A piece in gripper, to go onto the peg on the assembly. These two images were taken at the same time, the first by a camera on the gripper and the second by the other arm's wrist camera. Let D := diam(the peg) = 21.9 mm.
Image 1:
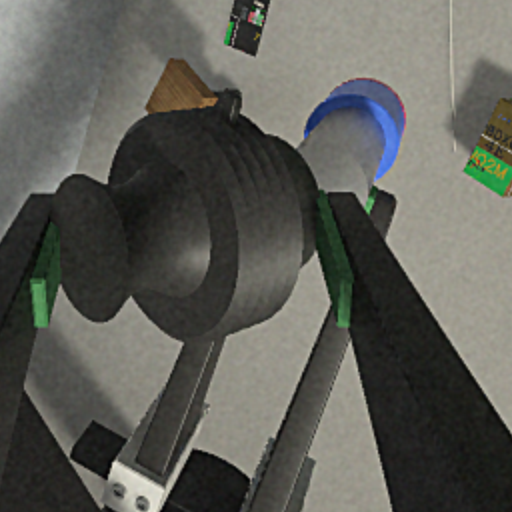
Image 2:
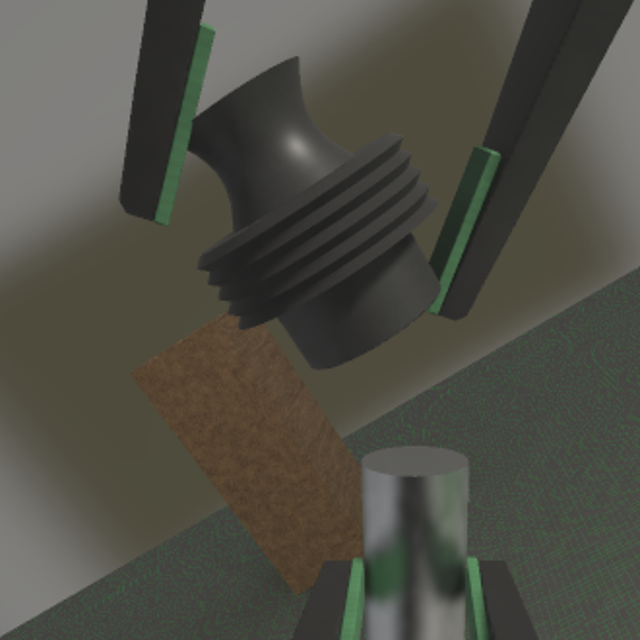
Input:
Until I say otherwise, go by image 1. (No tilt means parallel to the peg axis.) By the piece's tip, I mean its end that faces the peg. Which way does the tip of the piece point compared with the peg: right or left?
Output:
Right
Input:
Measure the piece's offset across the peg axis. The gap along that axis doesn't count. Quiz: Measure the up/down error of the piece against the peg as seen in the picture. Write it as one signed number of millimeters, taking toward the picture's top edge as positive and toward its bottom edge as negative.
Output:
+3.1 mm
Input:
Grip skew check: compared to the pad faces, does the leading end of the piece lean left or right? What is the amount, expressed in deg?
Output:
Right, 49.9°
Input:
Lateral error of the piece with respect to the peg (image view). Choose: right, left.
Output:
Left
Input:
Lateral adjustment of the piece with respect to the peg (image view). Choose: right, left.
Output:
Right
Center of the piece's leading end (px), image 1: (269, 203)
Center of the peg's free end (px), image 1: (321, 188)
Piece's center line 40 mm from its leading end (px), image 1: (111, 241)
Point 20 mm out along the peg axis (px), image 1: (307, 211)
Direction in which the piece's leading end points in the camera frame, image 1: [0.77, -0.06, 0.64]
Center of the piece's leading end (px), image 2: (375, 326)
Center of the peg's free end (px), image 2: (415, 460)
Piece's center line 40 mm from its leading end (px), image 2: (253, 130)
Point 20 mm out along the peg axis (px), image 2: (415, 362)
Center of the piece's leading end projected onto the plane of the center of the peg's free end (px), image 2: (377, 459)
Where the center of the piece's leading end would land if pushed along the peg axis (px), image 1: (293, 173)
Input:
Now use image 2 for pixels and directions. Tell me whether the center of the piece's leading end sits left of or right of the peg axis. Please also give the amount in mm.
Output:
Left, 7.7 mm
